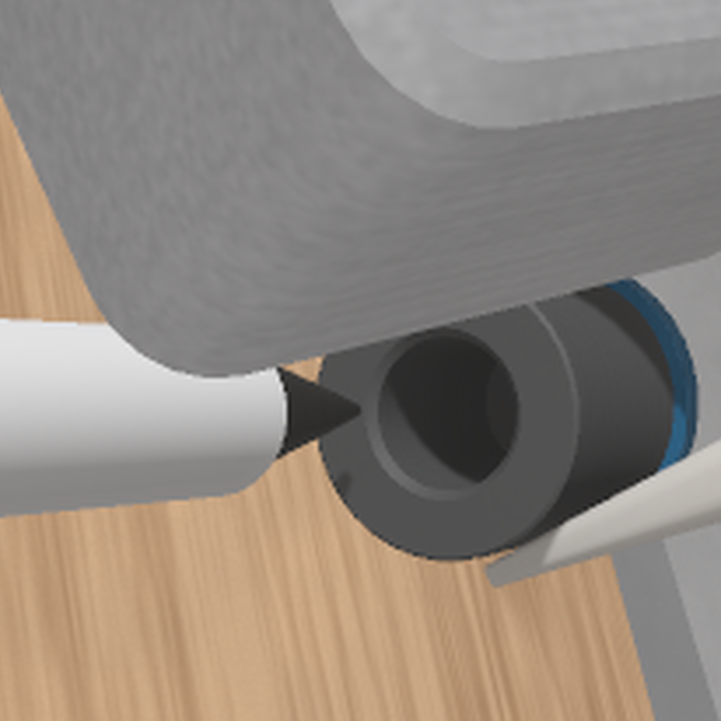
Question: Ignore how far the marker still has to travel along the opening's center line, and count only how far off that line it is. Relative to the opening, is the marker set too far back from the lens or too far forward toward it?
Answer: Too far back from the lens, 6.6 mm.

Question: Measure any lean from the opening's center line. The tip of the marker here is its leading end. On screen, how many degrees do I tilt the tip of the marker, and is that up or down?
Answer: 2°, up

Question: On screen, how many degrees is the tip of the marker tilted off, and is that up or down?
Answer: 2°, down

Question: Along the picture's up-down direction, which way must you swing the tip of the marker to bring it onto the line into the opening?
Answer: Upward

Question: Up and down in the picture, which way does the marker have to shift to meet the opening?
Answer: Down
